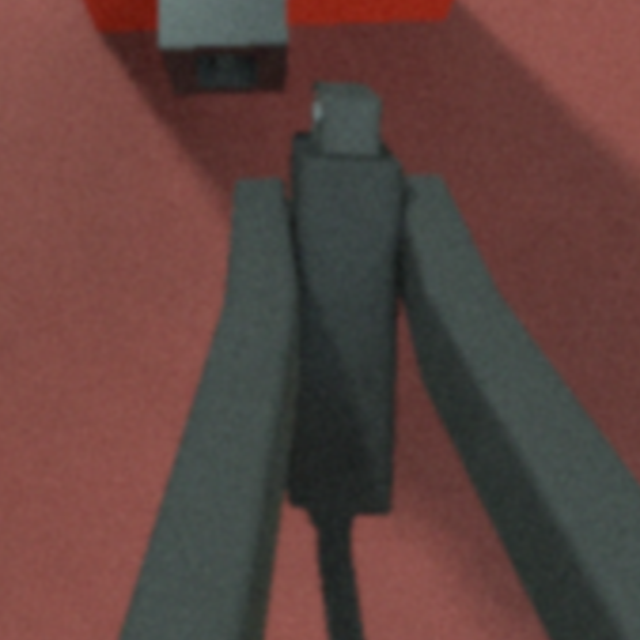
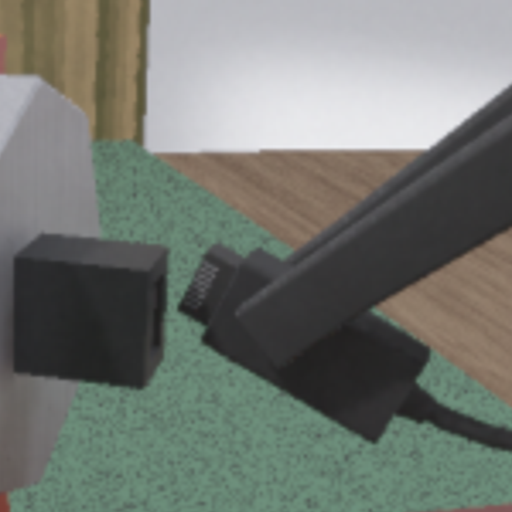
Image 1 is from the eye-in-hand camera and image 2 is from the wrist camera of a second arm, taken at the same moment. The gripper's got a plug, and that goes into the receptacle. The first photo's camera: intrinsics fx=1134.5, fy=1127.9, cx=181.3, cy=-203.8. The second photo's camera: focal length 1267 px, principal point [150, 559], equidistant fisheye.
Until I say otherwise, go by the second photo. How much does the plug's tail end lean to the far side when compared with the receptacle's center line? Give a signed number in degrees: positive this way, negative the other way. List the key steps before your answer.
If it were straight, the plug would be seen about 79° from end-on
It's seen about 82° from end-on
Its tail end leans 82 - 79 = 3° to the far side, so its tip points to the near side
Answer: +3
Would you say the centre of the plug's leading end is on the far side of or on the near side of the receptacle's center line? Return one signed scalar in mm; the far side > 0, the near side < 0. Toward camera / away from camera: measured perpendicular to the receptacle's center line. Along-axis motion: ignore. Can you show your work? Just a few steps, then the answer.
The second photo: tip at [196, 275], receptacle at [156, 316]
The first photo: tip at [346, 89], receptacle at [226, 71]
Let g be the gap along the axis, d the offset away from the second photo's camera, and s the offset downward in the second photo
s ≈ -9.2 mm
In the second photo it looks 7.0 mm out along the axis: 0.98 g + 0.21 d = 7.0
In the first photo it looks 16.0 mm across the axis (right is positive): 0.95 d - 0.31 s = 16.0
Solving: g = 4.2 mm, d = 13.8 mm
Answer: +13.8
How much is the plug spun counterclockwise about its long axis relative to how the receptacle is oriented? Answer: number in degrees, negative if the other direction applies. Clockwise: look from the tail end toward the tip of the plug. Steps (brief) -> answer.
Across its tip, its midline runs from [180, 306] to [212, 244]
Matched to the receptacle, that would run from [181, 306] to [212, 244]
So it's rolled about 2° clockwise
Answer: -2
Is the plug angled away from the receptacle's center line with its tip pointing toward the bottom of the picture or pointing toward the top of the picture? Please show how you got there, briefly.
Tip at [196, 275]
30 mm back along its center line: [323, 349]
If it were straight, that would be at [342, 294]
The difference has a component of 57.2 px toward the bottom of the picture
At about 4.9 px/mm, that's 57.2 / 4.9 = 11.7 mm
Its tail end leans asin(11.7 / 30) = 23° that way, so its tip points toward the top of the picture
Answer: Up
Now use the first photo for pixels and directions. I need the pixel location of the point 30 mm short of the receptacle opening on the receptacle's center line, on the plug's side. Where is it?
[234, 302]
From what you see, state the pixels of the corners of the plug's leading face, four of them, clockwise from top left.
[312, 80], [368, 84], [383, 99], [321, 96]
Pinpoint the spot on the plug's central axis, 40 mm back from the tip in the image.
[335, 400]
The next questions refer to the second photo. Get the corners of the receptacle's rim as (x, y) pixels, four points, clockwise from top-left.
[163, 272], [160, 347], [149, 362], [153, 285]
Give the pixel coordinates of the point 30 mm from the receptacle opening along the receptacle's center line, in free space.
[309, 336]
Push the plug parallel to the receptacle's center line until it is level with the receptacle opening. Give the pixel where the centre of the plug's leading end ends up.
[176, 273]
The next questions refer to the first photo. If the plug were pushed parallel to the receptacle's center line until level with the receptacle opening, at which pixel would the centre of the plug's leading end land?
[343, 58]
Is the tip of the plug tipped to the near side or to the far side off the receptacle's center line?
Near side
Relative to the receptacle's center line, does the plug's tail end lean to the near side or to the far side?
Far side
